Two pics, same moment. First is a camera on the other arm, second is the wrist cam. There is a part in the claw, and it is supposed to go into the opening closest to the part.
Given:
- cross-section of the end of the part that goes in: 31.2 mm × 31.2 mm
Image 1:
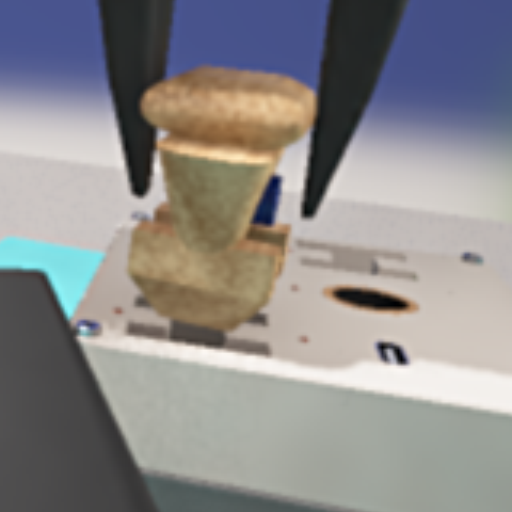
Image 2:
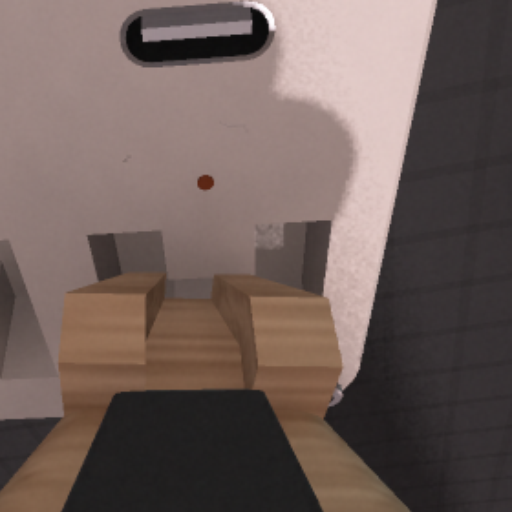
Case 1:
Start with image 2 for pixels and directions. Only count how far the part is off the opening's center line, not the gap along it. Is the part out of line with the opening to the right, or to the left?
left
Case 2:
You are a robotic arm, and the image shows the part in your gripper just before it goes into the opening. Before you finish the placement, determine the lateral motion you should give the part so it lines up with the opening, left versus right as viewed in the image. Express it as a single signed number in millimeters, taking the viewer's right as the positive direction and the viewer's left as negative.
+4 mm
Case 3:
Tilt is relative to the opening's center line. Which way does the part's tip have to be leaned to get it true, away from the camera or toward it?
Toward
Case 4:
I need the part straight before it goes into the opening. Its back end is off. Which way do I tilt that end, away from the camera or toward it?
Away from the camera.
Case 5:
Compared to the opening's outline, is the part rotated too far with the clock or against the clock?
with
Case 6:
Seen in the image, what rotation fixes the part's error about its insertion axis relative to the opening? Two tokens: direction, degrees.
anticlockwise 8
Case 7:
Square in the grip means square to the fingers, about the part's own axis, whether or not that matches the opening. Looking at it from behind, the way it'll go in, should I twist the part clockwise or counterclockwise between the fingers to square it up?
counterclockwise
